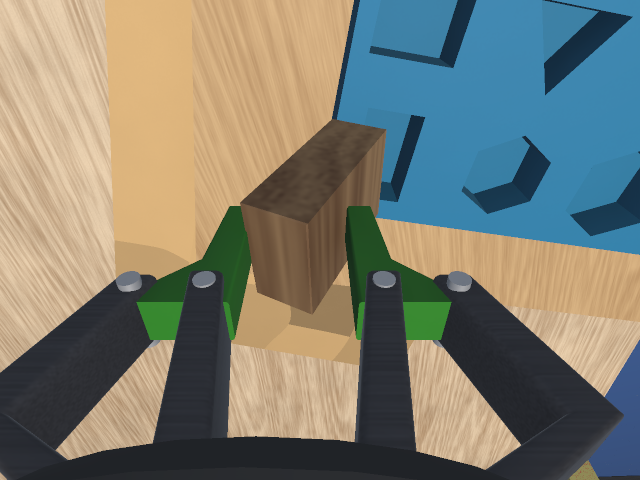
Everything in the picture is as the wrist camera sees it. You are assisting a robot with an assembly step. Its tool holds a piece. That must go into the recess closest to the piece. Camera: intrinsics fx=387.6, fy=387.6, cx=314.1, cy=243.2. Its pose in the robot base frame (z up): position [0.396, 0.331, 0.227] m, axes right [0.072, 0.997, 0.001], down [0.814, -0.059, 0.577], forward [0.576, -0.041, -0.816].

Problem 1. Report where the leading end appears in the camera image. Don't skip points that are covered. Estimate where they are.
(356, 168)

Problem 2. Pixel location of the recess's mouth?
(384, 158)

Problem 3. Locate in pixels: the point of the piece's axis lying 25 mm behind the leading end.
(324, 208)

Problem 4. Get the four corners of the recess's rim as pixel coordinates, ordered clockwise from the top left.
(368, 107), (425, 117), (397, 202), (347, 194)

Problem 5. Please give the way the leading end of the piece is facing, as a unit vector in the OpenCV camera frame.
[0.46, -0.60, 0.65]

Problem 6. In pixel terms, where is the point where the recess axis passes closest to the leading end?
(389, 172)

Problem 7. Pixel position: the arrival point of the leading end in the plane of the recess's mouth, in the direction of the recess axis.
(353, 154)

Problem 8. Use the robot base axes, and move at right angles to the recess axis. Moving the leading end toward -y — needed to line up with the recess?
no

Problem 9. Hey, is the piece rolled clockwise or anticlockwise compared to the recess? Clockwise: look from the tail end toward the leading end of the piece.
anticlockwise

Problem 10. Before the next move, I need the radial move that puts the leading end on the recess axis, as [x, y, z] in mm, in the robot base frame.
[2.5, 11.1, 0.0]

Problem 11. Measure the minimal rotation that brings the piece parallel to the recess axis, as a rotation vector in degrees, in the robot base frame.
[-28, -5, 0]

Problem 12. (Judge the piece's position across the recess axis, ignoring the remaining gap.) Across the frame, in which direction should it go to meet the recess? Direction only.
right

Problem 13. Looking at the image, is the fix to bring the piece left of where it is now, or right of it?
The fix is to bring it right.

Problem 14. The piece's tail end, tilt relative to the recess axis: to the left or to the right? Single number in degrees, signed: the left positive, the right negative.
28

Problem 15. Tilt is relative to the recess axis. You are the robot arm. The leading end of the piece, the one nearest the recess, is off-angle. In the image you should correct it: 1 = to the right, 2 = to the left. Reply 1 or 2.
2

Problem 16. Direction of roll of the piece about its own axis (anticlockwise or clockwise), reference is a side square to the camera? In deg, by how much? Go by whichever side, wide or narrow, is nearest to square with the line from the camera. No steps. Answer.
anticlockwise, 31°

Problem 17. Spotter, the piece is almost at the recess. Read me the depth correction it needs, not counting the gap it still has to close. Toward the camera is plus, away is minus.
-5.4 mm

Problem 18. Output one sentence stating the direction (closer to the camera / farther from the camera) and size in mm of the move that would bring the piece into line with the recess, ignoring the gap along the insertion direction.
Move it 5.4 mm farther from the camera.

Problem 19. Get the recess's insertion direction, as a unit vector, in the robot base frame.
[0.00, 0.00, -1.00]

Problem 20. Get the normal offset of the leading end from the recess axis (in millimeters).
11.4 mm
